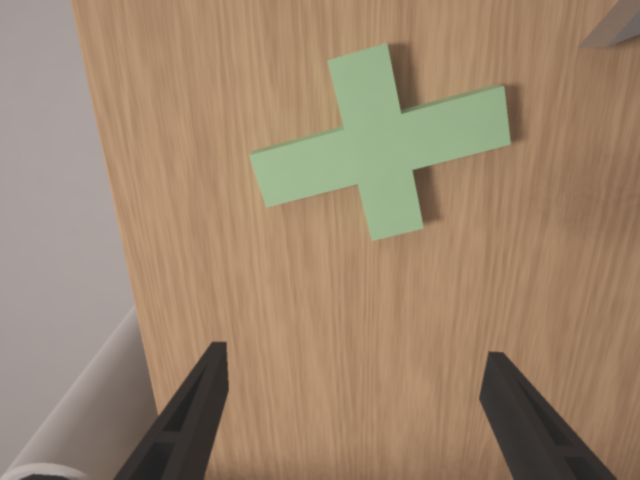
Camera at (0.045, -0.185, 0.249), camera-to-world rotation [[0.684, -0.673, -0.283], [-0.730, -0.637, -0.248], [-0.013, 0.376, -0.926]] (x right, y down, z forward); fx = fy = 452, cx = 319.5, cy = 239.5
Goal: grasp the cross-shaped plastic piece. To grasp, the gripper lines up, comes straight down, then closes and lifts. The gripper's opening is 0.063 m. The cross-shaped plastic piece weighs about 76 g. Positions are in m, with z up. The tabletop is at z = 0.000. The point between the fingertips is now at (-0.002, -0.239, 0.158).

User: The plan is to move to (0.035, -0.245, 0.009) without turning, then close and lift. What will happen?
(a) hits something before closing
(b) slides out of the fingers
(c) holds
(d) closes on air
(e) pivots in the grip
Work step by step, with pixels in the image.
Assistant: Open fingertips: (335, 153) and (453, 157)
Their height above the table: 0.009 m
Way in: a finger hits the cross-shaped plastic piece at (329, 141).
Answer: a

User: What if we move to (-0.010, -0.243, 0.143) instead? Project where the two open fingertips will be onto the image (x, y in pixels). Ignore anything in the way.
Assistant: (230, 357) and (453, 365)

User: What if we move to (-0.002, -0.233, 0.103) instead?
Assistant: (244, 257) and (421, 264)
